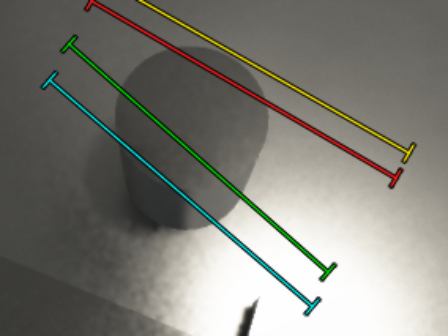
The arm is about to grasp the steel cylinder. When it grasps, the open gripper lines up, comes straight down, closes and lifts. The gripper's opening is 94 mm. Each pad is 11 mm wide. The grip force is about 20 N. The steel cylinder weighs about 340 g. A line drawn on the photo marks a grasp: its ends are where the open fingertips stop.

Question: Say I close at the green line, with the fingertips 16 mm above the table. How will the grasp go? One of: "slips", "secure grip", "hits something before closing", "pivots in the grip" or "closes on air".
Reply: secure grip
